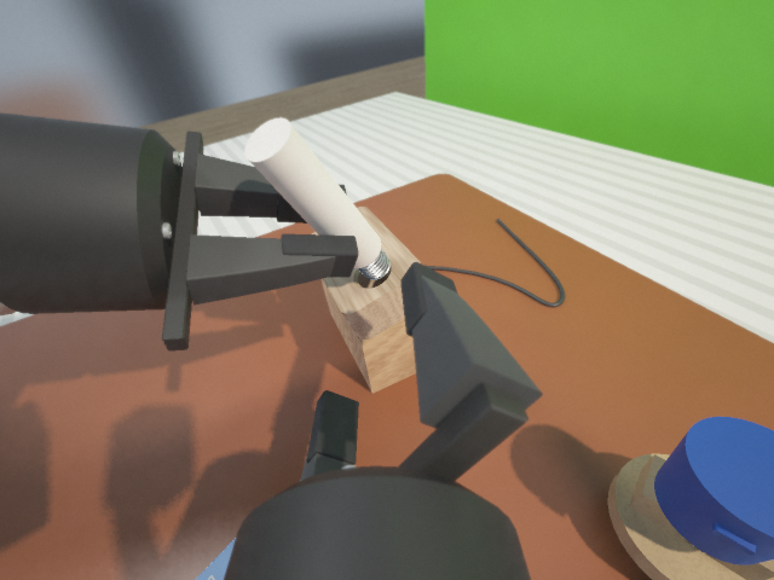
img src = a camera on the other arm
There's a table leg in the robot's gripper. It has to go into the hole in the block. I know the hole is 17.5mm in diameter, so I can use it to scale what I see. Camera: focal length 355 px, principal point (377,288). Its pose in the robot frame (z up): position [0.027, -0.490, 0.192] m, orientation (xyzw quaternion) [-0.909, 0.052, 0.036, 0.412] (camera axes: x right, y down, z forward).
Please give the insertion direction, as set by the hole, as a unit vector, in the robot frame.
[0.23, 0.09, -0.97]
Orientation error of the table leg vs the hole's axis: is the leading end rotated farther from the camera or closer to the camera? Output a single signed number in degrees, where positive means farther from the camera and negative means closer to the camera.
13.5
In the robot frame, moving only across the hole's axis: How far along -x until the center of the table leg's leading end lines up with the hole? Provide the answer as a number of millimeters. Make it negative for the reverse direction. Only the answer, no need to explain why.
3.6
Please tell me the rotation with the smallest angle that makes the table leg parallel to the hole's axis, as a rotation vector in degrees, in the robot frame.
[-15, 6, -3]
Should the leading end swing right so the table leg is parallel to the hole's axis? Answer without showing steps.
No
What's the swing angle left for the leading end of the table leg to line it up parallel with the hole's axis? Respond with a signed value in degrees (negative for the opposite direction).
9.0
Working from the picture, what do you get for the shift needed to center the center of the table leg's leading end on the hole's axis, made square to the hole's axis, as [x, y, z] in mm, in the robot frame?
[-3.6, 0.0, -0.8]
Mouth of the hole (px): (372,273)
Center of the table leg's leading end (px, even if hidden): (376,267)
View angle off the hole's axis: 48.3 degrees
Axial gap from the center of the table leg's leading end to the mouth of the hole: 3.1 mm
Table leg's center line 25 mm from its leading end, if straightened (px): (359,230)
